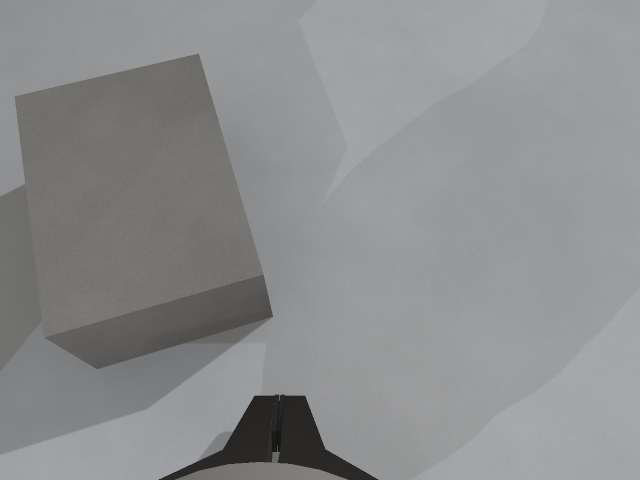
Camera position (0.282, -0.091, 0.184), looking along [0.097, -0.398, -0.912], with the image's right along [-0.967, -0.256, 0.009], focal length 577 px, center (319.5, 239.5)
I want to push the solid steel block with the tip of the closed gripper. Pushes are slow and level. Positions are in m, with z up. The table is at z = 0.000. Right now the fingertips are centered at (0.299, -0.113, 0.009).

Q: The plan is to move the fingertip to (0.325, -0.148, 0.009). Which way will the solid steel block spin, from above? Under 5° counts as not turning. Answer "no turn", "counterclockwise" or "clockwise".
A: counterclockwise

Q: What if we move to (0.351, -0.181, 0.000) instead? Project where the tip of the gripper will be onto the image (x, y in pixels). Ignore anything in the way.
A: (196, 184)

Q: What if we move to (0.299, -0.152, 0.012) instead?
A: (314, 281)

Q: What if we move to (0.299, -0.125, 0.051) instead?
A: (284, 329)

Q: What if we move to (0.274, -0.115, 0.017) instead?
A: (365, 418)
